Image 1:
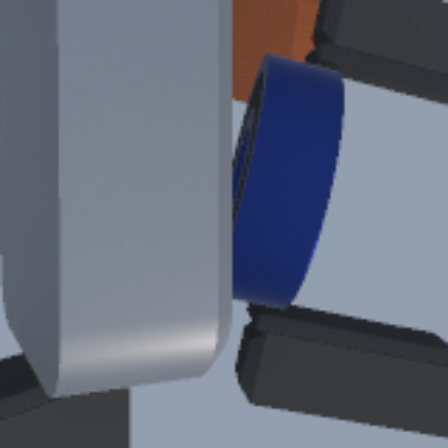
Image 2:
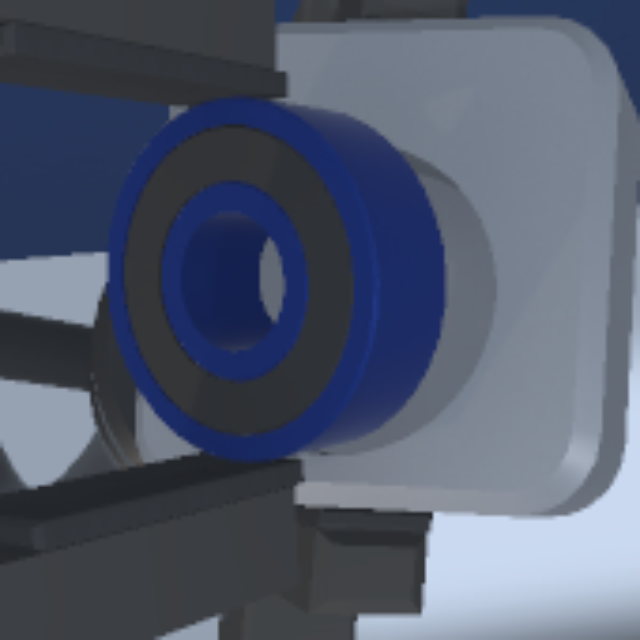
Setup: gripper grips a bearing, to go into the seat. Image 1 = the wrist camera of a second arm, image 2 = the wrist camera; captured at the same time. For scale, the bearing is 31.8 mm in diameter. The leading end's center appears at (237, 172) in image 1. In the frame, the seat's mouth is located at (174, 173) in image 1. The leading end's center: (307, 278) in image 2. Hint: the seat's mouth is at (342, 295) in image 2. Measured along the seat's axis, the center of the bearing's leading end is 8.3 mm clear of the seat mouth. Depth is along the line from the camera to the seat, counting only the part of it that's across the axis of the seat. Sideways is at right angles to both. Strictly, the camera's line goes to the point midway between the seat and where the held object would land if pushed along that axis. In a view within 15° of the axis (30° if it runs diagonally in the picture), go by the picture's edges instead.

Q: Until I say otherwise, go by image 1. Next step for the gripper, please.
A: Swing the bearing's back end 14° up in the image and 16° away from the camera, pivoting on its leading end. Then slide it straight in.

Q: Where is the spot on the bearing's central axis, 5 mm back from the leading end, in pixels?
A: (275, 181)

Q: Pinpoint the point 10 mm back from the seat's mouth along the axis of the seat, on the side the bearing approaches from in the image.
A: (250, 172)

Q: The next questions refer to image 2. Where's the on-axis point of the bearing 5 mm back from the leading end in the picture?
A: (269, 280)

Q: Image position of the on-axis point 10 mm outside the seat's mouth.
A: (299, 275)

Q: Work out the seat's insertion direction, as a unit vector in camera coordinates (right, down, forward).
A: [0.18, 0.16, 0.97]

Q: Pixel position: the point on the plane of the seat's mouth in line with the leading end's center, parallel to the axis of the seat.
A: (342, 295)

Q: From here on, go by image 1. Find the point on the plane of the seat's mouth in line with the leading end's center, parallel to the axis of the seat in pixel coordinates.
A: (174, 174)

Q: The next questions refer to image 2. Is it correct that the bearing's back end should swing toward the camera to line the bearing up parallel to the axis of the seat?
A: yes

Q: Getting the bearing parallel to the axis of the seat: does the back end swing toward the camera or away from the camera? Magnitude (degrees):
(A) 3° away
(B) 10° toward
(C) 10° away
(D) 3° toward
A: B

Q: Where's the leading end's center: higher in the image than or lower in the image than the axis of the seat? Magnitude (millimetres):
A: 0 mm
